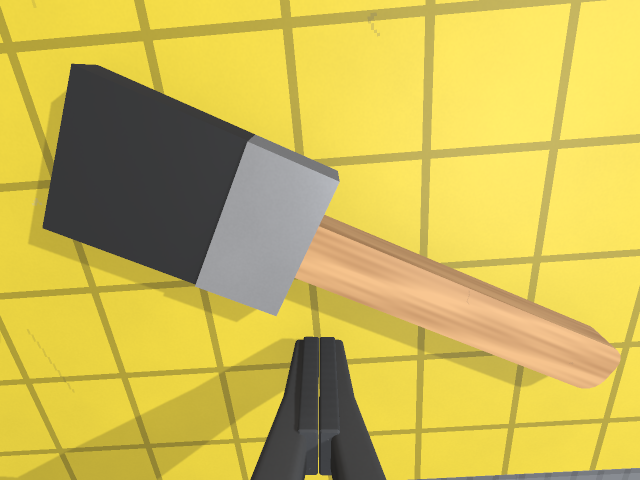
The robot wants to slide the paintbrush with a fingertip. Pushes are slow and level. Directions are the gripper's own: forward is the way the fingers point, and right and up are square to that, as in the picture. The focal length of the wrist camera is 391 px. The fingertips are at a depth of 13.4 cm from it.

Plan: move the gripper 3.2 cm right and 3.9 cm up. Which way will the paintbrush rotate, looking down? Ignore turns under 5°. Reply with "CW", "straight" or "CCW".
CCW
